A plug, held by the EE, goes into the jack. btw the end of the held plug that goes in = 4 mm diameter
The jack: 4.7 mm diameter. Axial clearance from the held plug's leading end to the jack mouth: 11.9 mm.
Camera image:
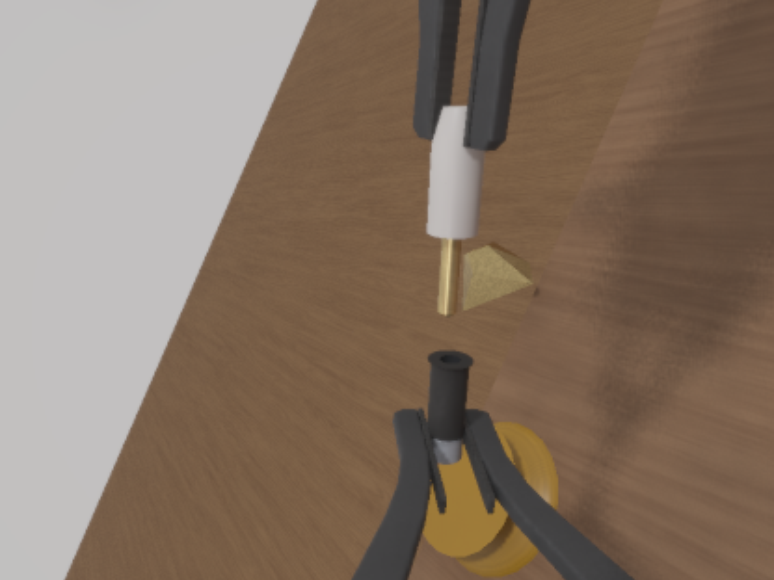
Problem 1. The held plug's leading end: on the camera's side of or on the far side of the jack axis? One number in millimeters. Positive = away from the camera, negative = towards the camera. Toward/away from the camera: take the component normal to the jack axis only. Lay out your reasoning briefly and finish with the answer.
Tip at [446, 314], jack at [450, 359]
Gap along the axis ≈ 11.9 mm
Pushed straight in, it lands at [443, 363]
Its miss has a component of 4.6 px towards the camera
Scale that way ≈ 1.86 px/mm
Offset = 4.6 / 1.86 = 2.5 mm
Answer: -2.5

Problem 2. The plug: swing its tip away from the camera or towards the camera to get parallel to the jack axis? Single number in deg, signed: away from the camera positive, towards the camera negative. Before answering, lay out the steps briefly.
If it were straight, the plug would be seen about 70° from end-on
It's seen about 70° from end-on
Its rear end leans 70 - 70 = 0°
Answer: 0
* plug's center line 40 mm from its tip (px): [460, 120]
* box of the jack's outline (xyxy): [439, 355, 460, 364]
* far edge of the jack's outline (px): [450, 355]
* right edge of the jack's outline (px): [460, 360]
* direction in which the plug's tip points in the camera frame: [0.01, 0.93, 0.37]
